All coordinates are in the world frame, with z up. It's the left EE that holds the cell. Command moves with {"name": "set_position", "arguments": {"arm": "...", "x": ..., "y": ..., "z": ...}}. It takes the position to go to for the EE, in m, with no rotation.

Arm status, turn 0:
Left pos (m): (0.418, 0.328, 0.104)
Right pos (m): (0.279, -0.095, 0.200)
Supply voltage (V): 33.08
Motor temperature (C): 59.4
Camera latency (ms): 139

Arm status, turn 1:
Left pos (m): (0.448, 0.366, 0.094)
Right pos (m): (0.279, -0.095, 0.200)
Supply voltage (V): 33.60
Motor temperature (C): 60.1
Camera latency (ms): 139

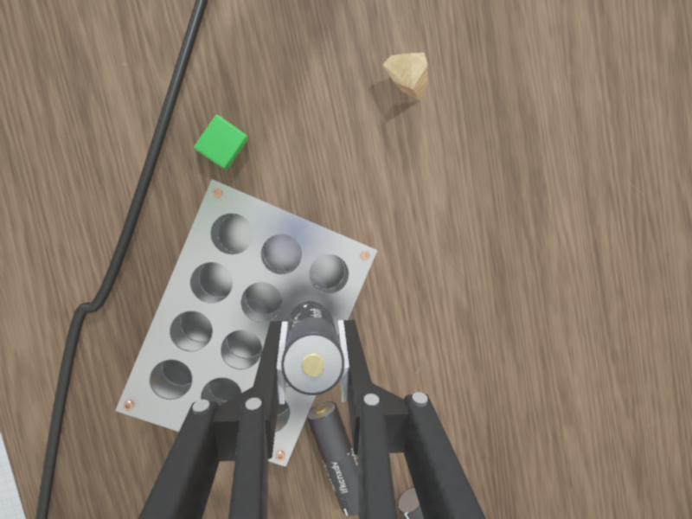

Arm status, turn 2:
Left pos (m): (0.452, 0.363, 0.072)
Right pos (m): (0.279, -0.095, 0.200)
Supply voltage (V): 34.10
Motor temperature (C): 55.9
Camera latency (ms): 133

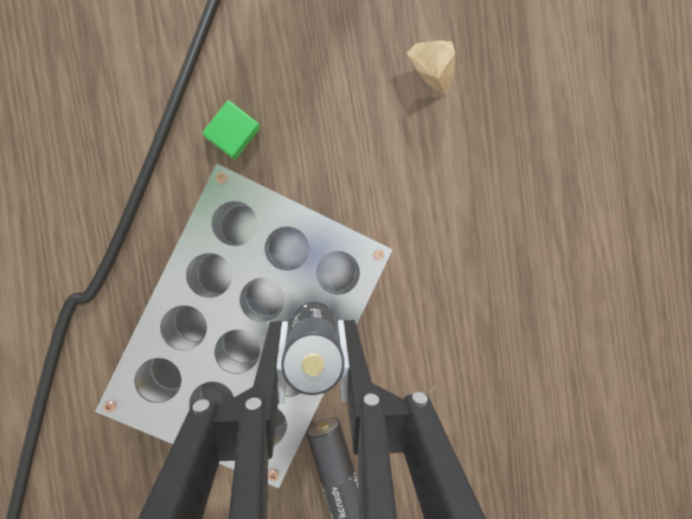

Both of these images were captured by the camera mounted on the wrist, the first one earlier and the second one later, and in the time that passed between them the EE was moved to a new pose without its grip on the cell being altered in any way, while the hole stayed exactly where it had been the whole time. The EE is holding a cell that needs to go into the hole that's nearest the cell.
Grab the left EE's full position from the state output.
(0.452, 0.363, 0.072)

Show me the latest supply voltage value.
34.10 V
